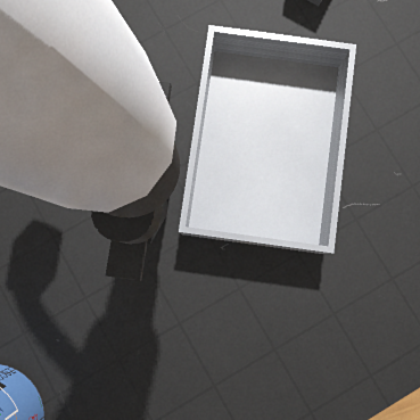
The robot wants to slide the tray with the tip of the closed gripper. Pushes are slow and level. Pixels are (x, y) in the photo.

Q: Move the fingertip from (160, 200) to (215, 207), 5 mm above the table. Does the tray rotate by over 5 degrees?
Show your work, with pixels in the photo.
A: In the photo, it goes mostly right.
The center of mass is at (266, 144).
The push's line passes below the center of mass.
Pushing right, below the center of mass, turns it counterclockwise.
Answer: Yes
